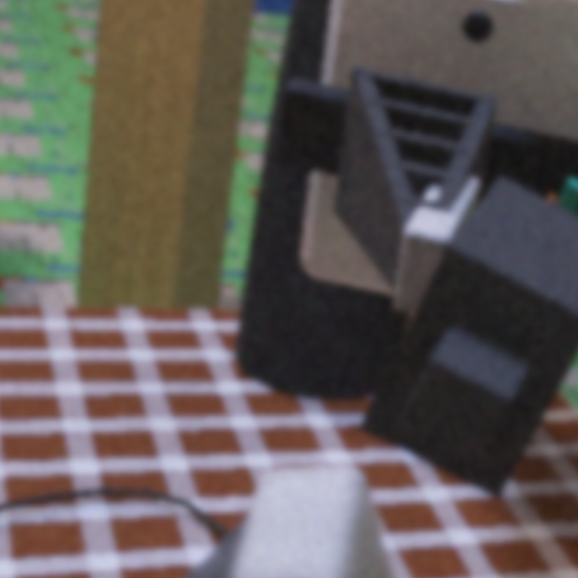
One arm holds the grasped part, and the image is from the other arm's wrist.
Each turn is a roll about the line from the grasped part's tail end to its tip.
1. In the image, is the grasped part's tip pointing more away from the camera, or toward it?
Toward
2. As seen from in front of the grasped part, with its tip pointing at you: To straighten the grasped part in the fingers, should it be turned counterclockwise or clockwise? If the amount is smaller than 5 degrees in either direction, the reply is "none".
Counterclockwise
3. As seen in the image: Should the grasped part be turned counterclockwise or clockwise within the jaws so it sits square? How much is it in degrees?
Counterclockwise, 15 degrees
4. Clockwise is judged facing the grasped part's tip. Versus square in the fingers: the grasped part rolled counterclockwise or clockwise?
Clockwise
